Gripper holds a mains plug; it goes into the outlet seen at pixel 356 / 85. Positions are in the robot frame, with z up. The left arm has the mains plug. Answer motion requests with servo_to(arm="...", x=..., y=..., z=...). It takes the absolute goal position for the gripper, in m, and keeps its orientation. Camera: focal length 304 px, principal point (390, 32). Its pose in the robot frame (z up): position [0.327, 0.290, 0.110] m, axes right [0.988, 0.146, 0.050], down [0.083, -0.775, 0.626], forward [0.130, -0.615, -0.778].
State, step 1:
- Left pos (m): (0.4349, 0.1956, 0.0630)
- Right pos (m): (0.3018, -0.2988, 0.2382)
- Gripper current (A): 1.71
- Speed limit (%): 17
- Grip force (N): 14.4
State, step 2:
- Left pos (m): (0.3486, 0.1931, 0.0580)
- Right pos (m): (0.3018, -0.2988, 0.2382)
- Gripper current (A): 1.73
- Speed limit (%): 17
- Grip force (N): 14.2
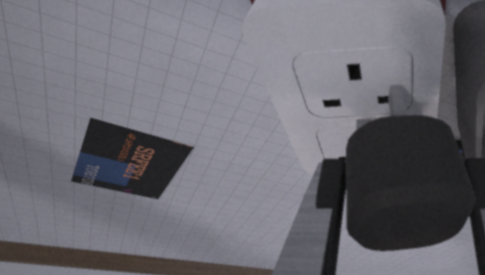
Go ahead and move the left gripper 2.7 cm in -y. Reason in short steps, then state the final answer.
Now at (0.3486, 0.1931, 0.0580)
Move by (0.0000, -0.0270, 0.0000)
x: 0.3486 + 0.0000 = 0.3486
y: 0.1931 - 0.0270 = 0.1661
z: 0.0580 + 0.0000 = 0.0580
Final answer: servo_to(arm="left", x=0.3486, y=0.1661, z=0.0580)
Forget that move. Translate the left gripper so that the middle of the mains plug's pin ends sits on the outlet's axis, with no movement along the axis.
servo_to(arm="left", x=0.3337, y=0.2010, z=0.0580)
